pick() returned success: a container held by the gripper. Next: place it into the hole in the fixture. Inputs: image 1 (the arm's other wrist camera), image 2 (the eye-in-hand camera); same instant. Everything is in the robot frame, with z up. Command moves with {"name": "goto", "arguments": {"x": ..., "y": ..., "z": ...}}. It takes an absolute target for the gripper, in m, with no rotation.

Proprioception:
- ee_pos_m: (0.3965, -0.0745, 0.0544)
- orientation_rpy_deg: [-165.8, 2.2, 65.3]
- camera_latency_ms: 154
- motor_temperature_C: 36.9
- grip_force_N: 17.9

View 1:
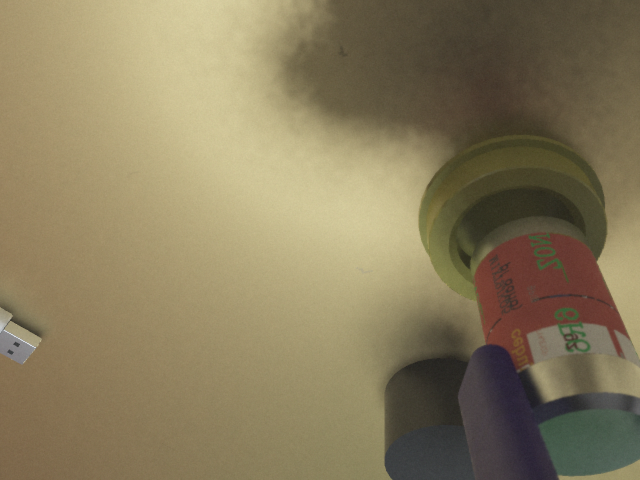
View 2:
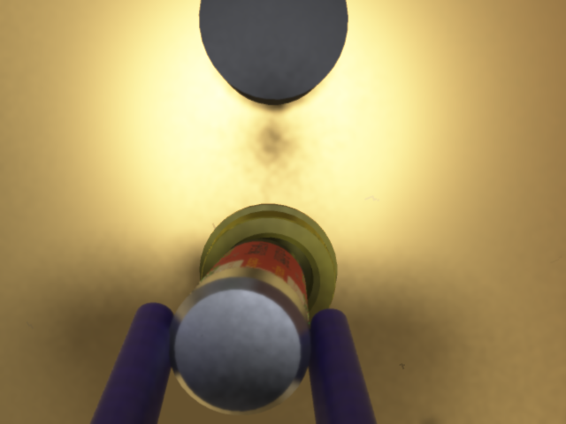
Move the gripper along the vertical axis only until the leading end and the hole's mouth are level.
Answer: {"name": "goto", "arguments": {"x": 0.3965, "y": -0.0745, "z": 0.0518}}
